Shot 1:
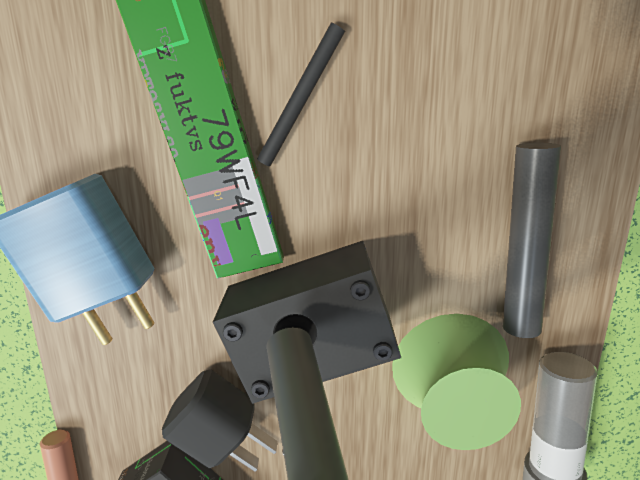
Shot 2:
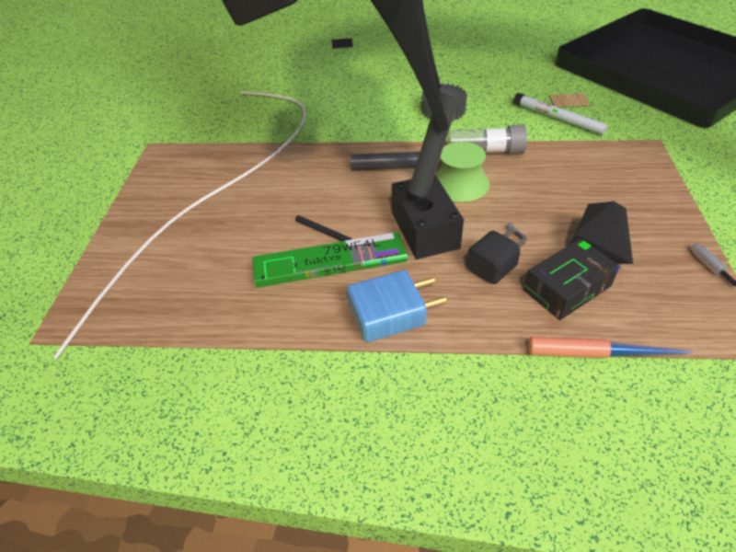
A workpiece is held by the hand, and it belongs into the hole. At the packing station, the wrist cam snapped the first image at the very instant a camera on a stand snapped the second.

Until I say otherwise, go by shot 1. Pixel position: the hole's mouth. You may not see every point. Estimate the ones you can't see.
(295, 333)

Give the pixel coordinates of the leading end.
(289, 344)

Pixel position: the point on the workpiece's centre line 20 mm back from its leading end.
(300, 395)

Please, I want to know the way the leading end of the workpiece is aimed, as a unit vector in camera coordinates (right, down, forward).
[-0.21, -0.56, 0.80]

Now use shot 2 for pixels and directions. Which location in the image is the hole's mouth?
(422, 204)

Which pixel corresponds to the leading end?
(418, 191)

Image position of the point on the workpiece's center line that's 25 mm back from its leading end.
(428, 160)

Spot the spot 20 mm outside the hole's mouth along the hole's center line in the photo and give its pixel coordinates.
(423, 182)

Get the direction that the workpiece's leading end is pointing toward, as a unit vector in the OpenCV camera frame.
[-0.23, 0.79, 0.56]

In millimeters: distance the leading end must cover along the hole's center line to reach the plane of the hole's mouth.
12.7 mm

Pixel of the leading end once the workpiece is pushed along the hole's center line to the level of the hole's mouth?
(417, 205)

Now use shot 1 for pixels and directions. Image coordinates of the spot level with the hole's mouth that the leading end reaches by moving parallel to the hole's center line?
(291, 324)

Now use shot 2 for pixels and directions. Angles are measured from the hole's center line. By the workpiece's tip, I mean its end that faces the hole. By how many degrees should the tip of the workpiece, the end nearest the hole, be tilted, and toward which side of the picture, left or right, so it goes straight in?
15° to the right

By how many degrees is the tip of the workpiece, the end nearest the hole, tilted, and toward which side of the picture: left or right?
15° to the left

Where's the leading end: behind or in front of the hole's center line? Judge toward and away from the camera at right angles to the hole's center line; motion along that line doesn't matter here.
in front

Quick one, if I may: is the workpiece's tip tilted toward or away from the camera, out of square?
Toward

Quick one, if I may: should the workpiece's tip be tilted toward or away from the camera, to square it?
Away

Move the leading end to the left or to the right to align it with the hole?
right

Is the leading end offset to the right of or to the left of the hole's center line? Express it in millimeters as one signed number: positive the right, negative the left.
-3.7
